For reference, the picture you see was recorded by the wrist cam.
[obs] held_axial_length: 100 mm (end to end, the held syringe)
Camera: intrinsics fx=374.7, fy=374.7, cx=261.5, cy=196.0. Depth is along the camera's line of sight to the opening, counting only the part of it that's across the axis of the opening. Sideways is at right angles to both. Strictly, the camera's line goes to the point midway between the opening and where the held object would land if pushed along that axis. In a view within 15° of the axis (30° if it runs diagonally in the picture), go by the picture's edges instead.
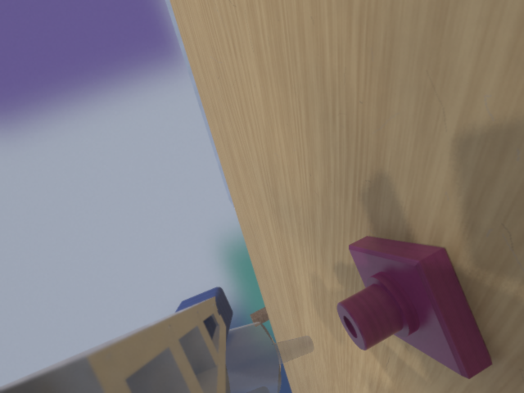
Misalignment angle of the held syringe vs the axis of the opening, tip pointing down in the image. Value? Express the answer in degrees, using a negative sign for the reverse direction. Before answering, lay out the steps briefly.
Tip at [309, 343]
20 mm back along its center line: [243, 364]
If it were straight, that would be at [245, 379]
The difference has a component of 13.9 px up in the image
At about 4.06 px/mm, that's 13.9 / 4.06 = 3.4 mm
Its back end leans asin(3.4 / 20) = 10° that way, so its tip points down in the image
=> 10
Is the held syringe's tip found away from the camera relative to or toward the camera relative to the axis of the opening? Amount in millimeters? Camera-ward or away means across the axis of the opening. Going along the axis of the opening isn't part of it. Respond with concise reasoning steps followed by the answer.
Tip at [309, 343], opening at [350, 326]
Gap along the axis ≈ 10.4 mm
Pushed straight in, it lands at [341, 325]
Its miss has a component of 7.1 px away from the camera
Scale that way ≈ 0.85 px/mm
Offset = 7.1 / 0.85 = 8.4 mm
=> away, 8.4 mm
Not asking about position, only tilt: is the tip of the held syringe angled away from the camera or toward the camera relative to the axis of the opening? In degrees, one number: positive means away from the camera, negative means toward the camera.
18
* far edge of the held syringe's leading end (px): [306, 344]
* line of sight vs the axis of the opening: 76°
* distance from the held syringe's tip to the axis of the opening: 8.4 mm
